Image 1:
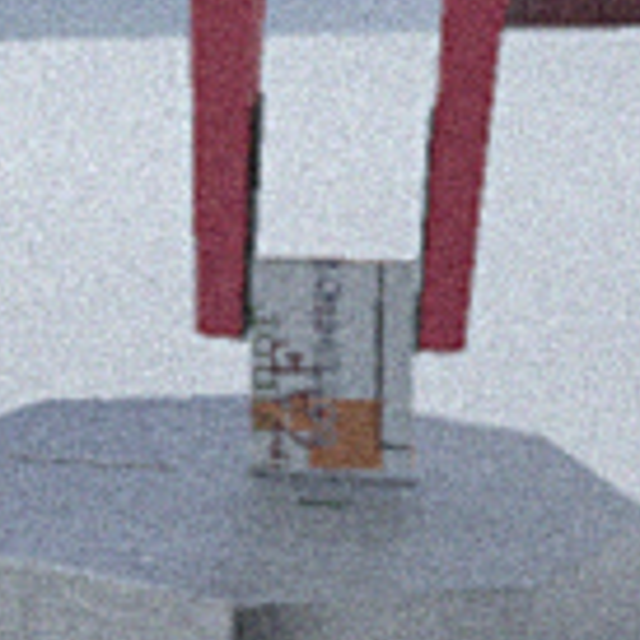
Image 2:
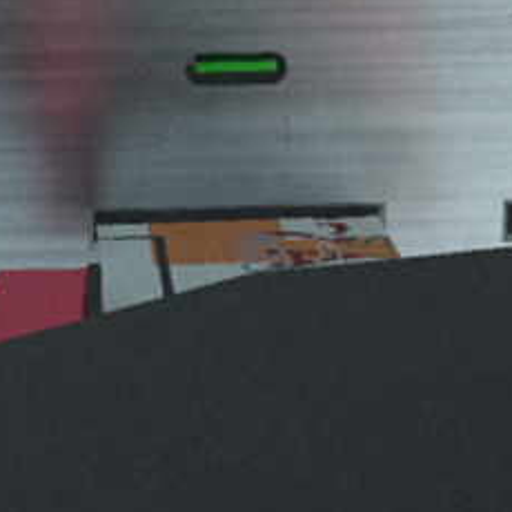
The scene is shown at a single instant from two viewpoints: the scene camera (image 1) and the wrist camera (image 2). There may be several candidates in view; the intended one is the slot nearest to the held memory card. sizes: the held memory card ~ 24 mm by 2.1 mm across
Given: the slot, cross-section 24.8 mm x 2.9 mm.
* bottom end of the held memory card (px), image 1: (331, 468)
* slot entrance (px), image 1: (330, 478)
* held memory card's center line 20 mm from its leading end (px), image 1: (332, 338)
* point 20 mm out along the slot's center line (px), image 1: (338, 348)
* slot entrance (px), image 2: (236, 226)
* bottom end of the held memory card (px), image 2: (237, 232)
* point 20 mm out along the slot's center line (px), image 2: (249, 307)
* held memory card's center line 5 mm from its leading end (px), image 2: (243, 250)
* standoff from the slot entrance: 1.5 mm
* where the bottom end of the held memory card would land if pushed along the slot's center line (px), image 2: (236, 226)
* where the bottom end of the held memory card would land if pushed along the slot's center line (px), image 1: (330, 477)
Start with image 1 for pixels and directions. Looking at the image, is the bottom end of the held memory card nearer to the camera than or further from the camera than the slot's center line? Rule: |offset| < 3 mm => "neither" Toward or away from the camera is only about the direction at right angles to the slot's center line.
neither
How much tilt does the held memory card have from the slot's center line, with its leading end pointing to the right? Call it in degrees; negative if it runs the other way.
2
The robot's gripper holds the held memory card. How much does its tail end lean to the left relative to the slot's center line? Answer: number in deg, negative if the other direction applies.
2
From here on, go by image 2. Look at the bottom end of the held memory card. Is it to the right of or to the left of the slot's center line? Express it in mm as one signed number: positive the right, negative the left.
0.0
